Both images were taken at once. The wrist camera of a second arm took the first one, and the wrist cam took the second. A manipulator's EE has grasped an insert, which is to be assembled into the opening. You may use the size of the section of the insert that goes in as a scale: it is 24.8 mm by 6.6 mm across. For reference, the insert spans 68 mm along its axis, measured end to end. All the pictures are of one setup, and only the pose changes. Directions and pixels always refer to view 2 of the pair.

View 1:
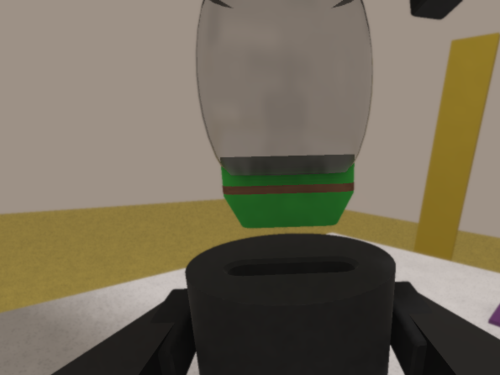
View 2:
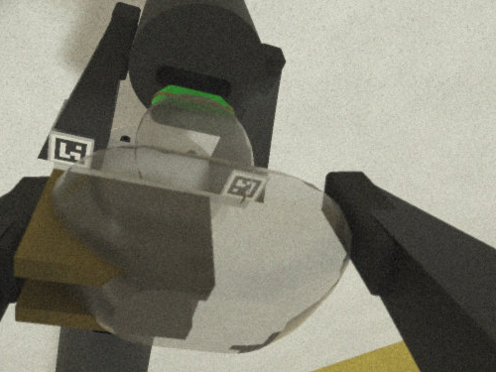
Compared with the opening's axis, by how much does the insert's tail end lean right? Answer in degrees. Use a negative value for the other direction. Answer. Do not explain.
0
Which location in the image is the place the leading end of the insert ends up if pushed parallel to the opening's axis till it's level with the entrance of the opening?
(193, 83)
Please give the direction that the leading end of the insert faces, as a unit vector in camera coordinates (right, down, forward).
[-0.02, -0.58, 0.81]

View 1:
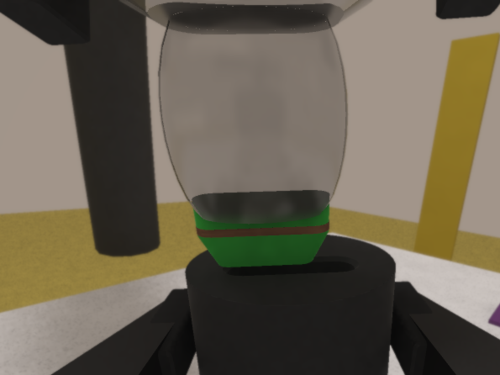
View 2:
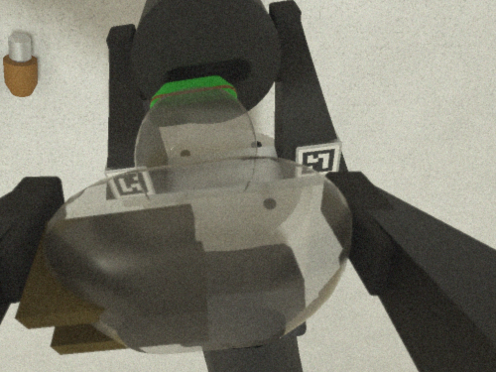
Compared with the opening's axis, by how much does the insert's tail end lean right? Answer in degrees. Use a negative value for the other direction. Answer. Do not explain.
1
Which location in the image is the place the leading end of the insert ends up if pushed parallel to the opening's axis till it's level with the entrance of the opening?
(192, 83)
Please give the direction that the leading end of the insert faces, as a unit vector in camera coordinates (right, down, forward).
[-0.03, -0.66, 0.75]

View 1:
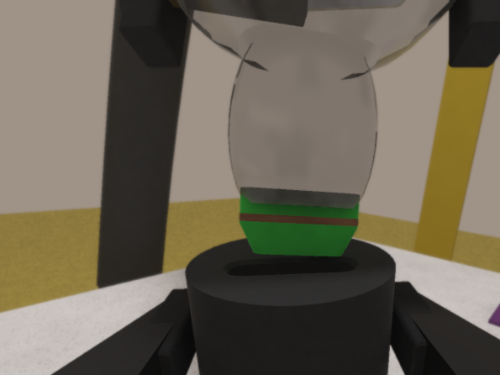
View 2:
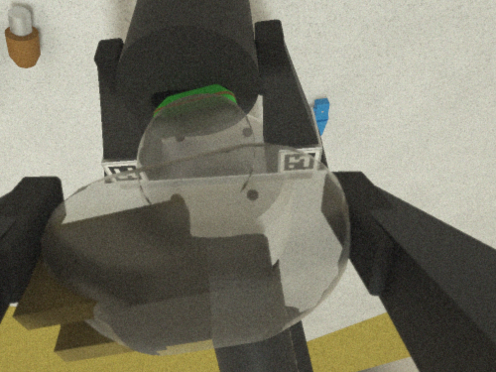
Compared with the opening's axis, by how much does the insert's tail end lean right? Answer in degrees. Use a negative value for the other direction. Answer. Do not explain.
2
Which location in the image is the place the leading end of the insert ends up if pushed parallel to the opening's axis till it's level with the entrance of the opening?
(194, 93)
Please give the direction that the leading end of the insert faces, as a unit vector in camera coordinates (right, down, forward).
[-0.02, -0.58, 0.81]

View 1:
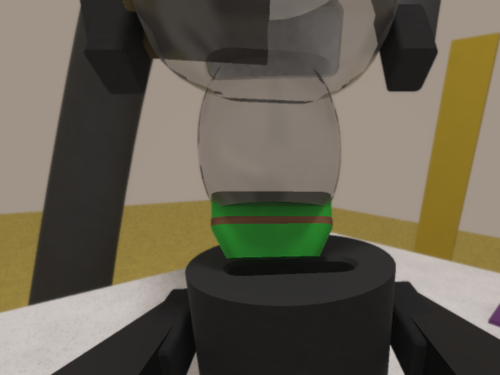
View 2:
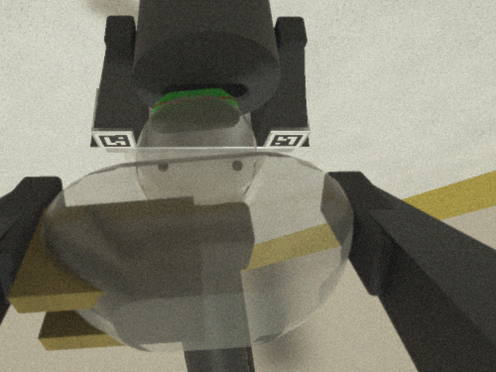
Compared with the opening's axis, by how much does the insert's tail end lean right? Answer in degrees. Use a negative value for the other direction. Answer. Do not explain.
1
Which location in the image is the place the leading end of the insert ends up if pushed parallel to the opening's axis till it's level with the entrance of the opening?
(194, 92)
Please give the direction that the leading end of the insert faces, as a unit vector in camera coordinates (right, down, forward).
[-0.02, -0.58, 0.81]

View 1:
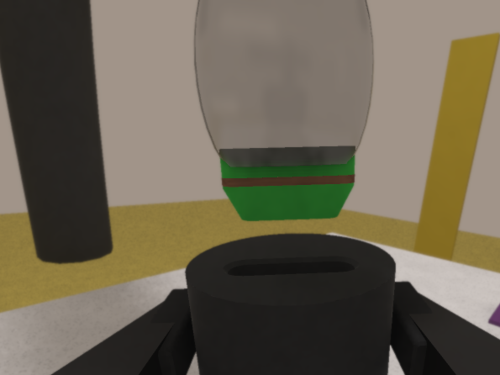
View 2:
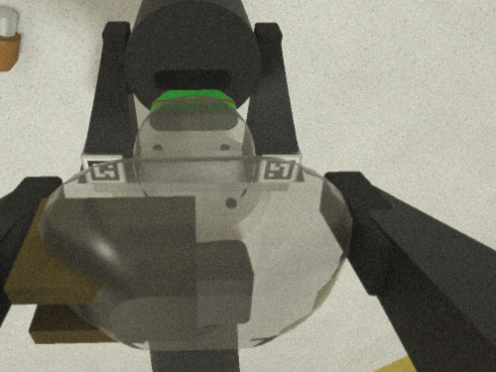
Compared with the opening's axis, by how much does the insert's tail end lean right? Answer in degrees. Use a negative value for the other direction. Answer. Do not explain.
0
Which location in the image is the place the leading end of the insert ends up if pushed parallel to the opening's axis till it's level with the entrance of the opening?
(193, 81)
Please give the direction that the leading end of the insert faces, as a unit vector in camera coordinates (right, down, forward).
[-0.02, -0.58, 0.81]
